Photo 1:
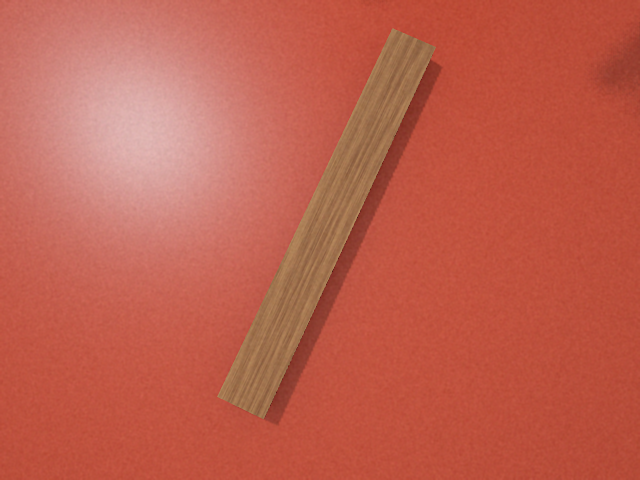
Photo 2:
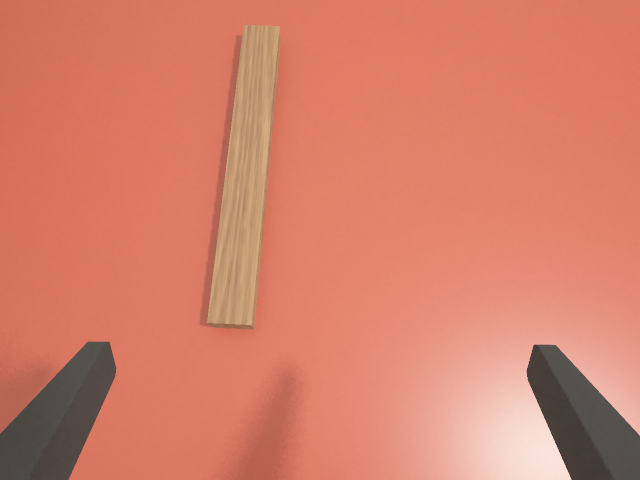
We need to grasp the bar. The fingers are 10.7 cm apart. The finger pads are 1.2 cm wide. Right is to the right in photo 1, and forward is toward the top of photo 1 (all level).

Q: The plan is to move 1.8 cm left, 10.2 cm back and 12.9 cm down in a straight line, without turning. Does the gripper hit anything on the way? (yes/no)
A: no
